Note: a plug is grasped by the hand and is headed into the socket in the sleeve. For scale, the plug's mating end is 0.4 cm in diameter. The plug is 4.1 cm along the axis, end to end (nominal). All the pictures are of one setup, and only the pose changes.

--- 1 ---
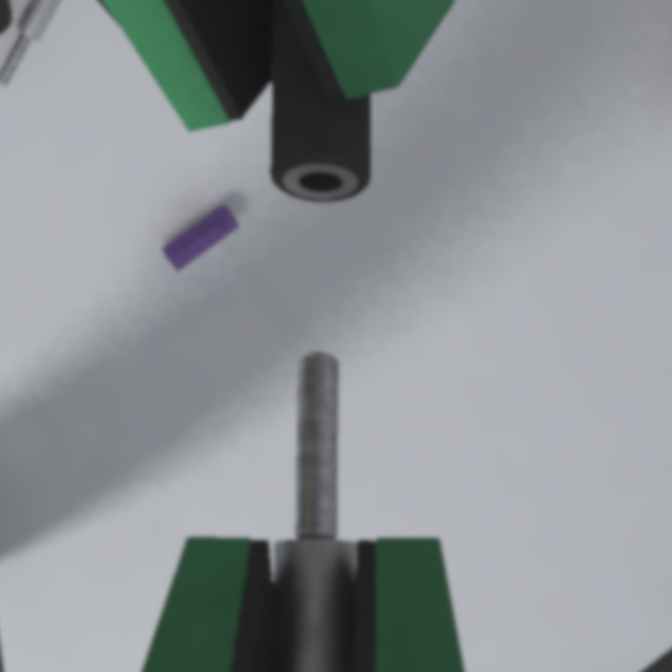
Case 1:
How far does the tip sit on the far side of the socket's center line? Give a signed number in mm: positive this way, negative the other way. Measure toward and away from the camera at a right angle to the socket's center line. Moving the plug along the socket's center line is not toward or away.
0.0
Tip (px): (318, 355)
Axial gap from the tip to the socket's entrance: 17.7 mm

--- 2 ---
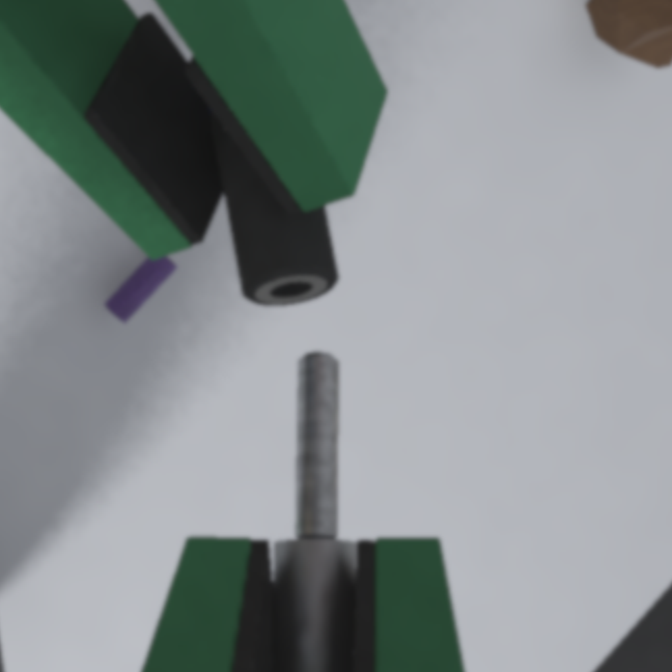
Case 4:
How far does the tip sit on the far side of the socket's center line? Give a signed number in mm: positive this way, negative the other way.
-3.6
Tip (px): (318, 355)
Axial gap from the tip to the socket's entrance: 8.3 mm

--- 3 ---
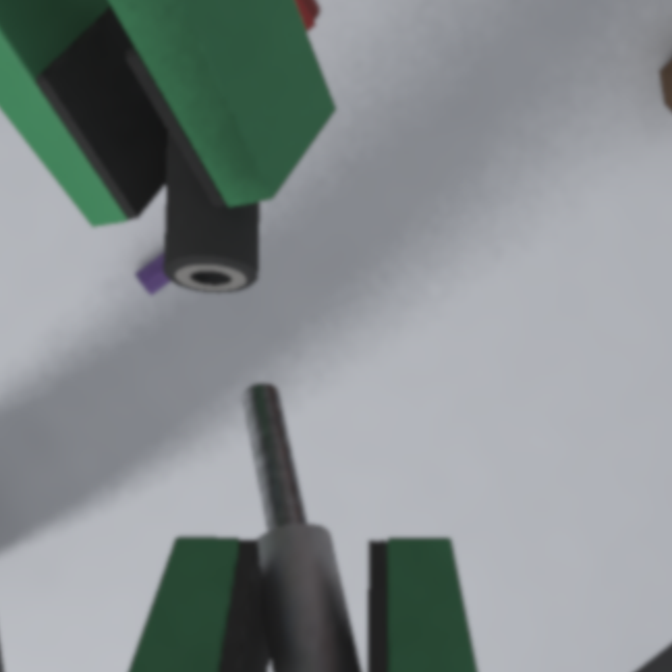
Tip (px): (259, 390)
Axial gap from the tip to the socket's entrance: 12.1 mm

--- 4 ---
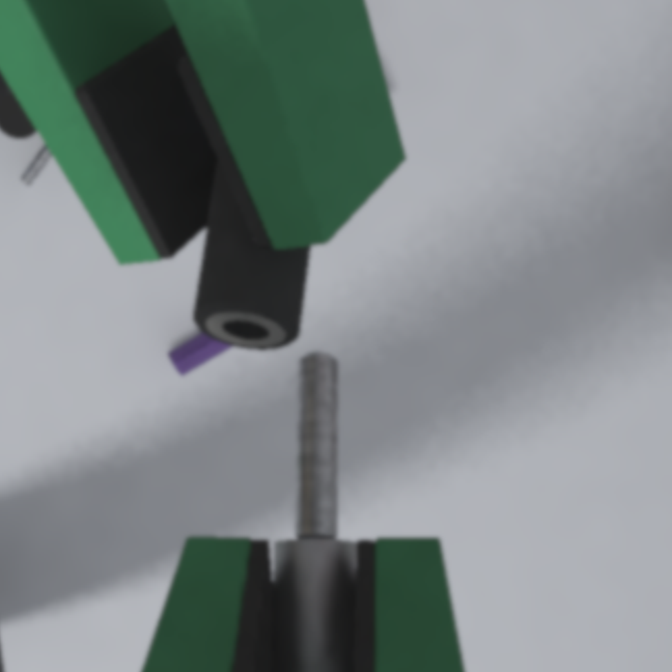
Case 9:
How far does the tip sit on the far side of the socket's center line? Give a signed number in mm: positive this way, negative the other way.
2.7
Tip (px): (318, 355)
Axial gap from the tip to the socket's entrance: 0.4 mm

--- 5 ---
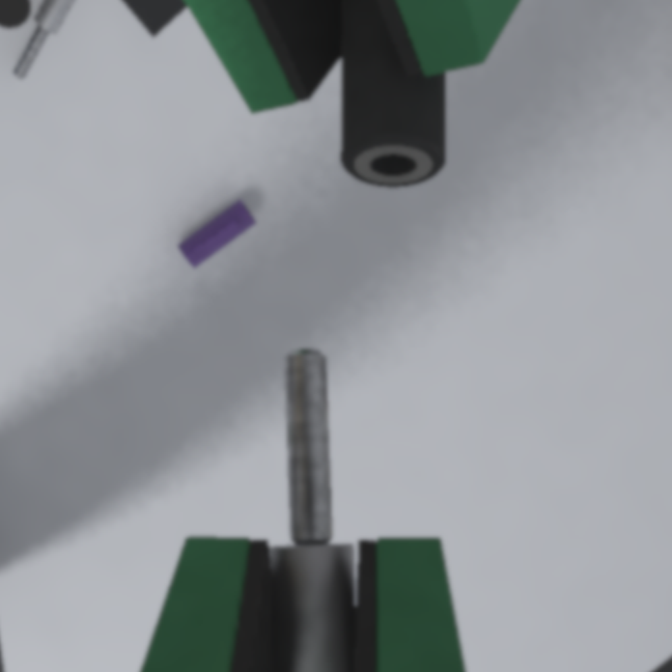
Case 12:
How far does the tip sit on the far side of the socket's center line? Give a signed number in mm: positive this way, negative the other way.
1.9
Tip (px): (304, 351)
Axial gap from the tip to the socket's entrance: 17.6 mm
